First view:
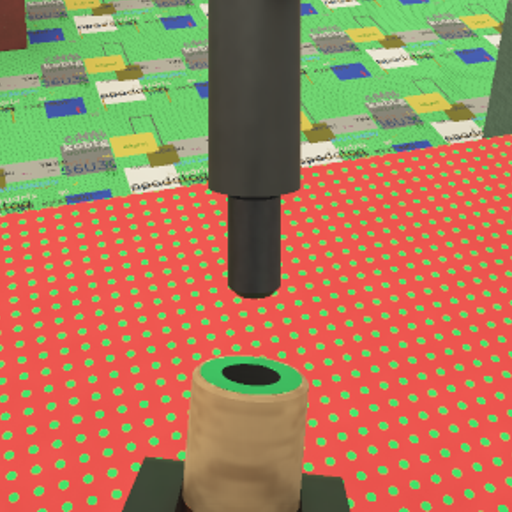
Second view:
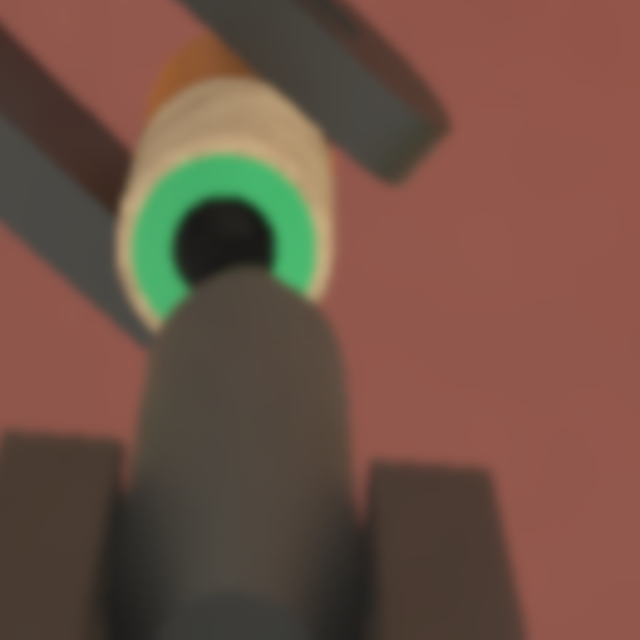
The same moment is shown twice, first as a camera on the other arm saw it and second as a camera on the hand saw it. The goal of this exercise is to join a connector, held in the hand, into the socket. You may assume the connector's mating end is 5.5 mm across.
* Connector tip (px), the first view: (254, 292)
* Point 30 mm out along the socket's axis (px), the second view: (197, 486)
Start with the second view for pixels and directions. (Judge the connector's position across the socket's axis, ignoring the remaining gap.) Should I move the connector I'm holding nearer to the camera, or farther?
I should move it nearer.
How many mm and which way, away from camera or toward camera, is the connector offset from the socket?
1 mm away from the camera.
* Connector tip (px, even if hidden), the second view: (248, 317)
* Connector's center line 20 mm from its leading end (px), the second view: (243, 439)
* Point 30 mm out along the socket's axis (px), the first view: (275, 79)
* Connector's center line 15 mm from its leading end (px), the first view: (254, 148)
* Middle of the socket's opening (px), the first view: (251, 374)
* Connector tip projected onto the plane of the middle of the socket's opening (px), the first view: (247, 368)
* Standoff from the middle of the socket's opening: 8 mm
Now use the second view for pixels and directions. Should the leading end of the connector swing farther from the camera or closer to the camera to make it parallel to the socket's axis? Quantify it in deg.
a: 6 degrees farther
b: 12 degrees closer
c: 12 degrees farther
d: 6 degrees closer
d
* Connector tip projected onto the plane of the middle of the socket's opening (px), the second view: (252, 265)
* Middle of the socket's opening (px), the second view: (224, 248)
